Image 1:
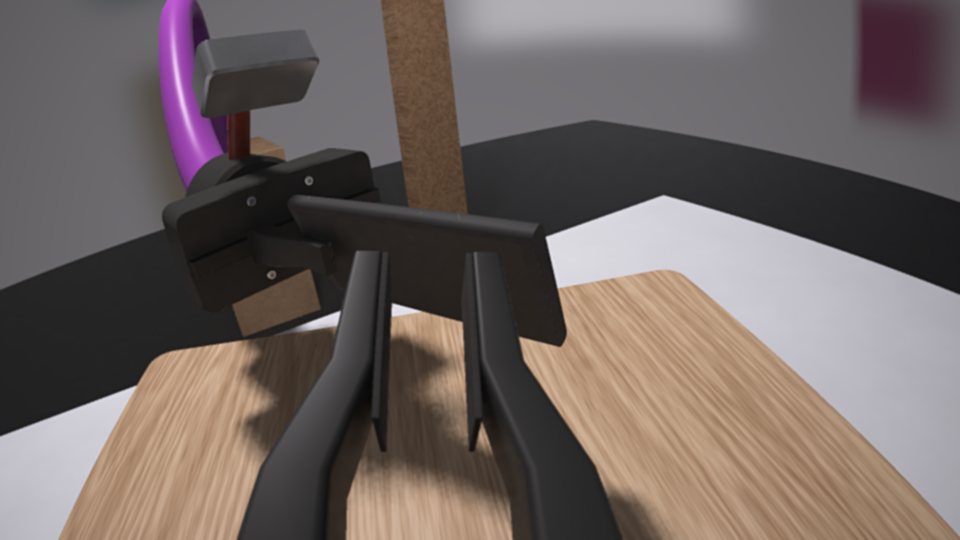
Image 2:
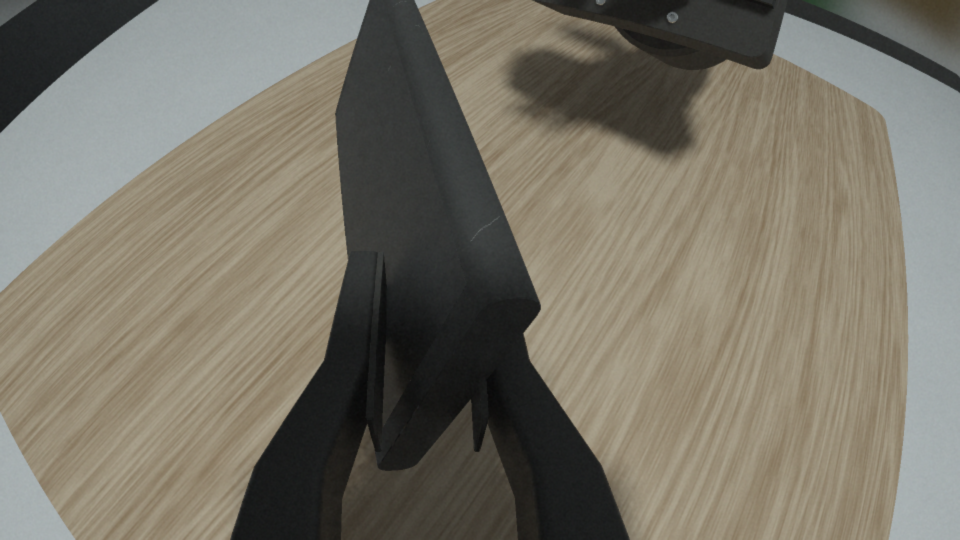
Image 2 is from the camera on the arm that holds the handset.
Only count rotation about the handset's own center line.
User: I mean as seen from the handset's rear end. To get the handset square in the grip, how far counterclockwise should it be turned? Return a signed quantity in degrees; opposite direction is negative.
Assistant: 18.5
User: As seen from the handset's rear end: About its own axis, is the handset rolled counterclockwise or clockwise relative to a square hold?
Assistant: clockwise
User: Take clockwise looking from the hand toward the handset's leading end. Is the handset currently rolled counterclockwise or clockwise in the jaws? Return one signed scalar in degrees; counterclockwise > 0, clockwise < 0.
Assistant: -18.5
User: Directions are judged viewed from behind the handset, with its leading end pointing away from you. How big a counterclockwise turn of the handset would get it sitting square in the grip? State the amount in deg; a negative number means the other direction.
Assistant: 18.5
